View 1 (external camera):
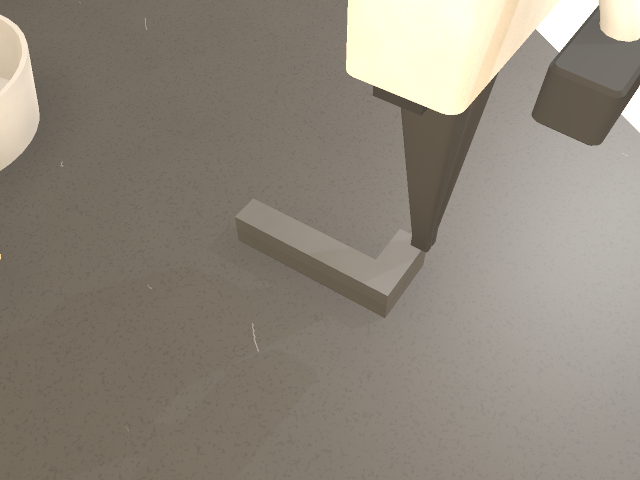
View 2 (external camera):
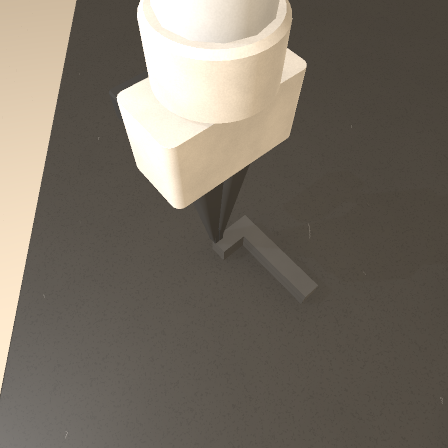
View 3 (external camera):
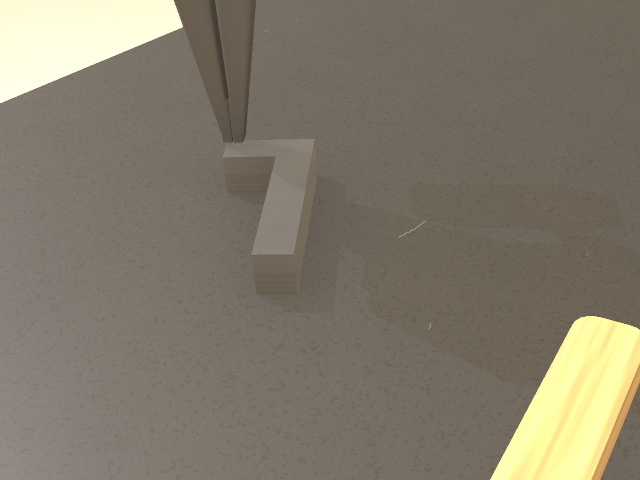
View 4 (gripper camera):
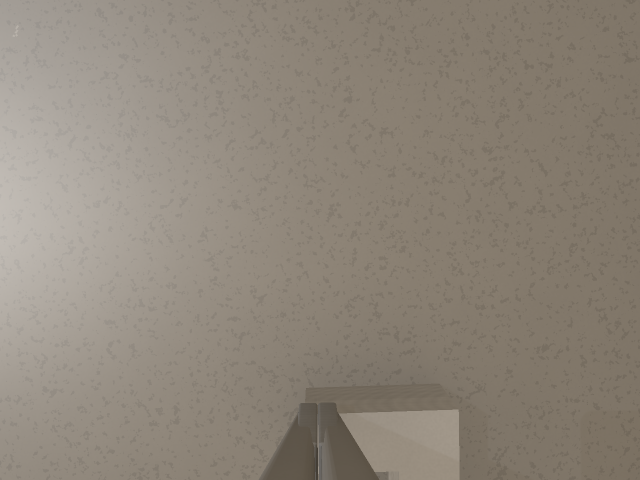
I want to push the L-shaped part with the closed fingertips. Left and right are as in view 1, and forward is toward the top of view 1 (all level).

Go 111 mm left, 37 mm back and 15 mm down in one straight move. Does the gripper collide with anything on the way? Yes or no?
Yes
